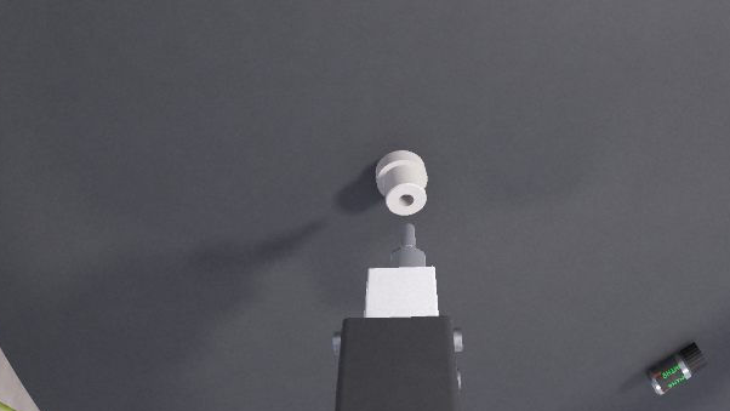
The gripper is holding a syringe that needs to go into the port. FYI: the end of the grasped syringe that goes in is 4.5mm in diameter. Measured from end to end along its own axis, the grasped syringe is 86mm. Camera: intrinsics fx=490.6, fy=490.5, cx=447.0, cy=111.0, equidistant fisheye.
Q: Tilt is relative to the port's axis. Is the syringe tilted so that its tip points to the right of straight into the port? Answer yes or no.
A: yes
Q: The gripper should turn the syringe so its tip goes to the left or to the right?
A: So the tip goes to the left.
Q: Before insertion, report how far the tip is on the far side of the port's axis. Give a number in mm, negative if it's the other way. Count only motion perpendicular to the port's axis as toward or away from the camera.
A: 1.9
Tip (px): [408, 227]
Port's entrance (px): [406, 200]
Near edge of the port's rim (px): [405, 194]
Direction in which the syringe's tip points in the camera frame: [-0.05, -0.51, 0.86]
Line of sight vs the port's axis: 39°
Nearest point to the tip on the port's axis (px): [410, 222]
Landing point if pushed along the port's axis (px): [404, 205]
